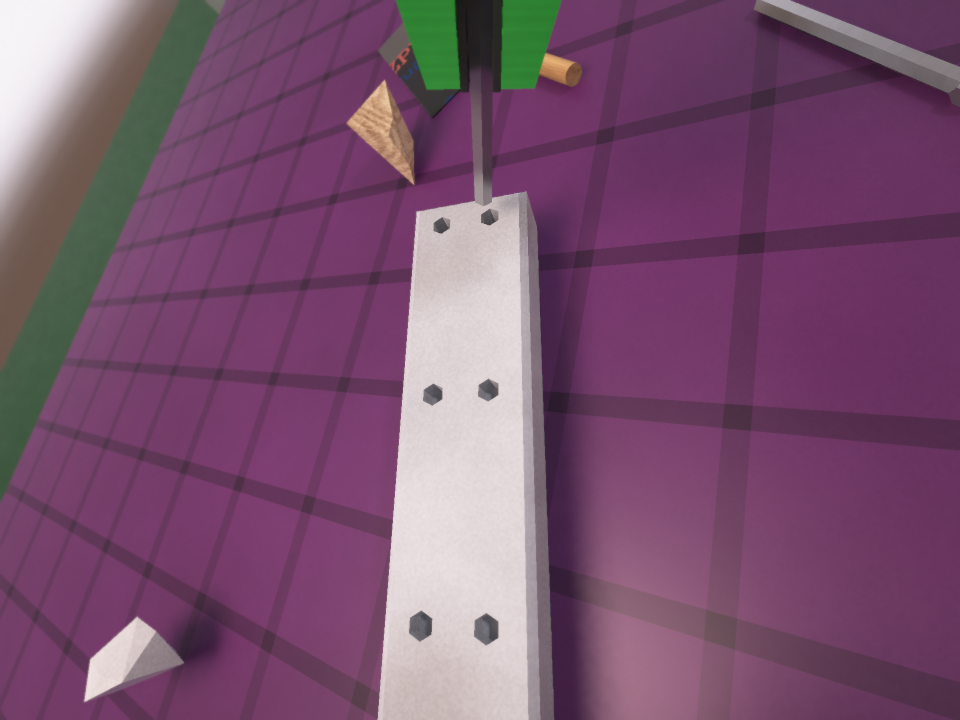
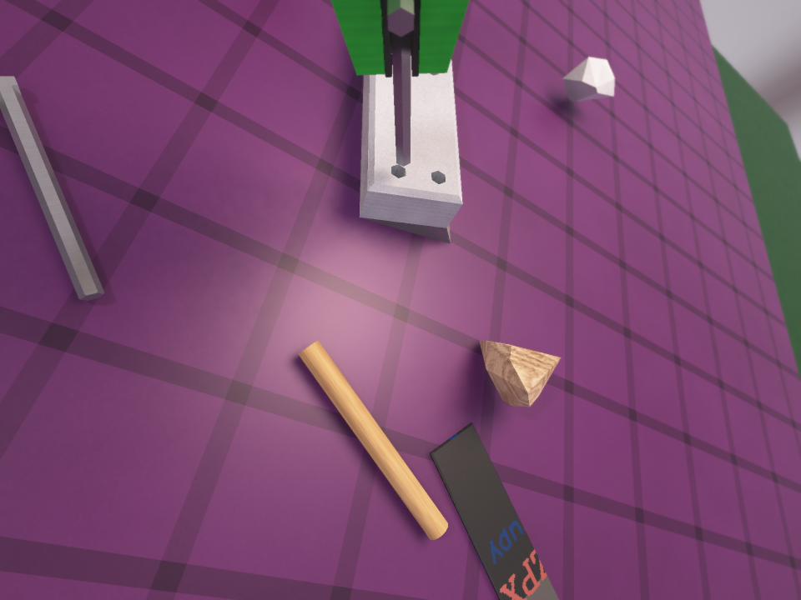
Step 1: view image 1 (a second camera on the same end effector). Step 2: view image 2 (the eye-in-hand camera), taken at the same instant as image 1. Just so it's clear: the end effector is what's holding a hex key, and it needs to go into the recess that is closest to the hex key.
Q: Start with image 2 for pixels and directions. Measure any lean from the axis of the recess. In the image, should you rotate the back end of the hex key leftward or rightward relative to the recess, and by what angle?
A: Rightward, 15°
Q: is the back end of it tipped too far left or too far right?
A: left
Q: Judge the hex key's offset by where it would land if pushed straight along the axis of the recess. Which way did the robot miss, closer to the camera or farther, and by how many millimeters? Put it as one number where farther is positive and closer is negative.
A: -0.8 mm
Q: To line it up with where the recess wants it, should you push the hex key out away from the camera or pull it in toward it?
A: Push out
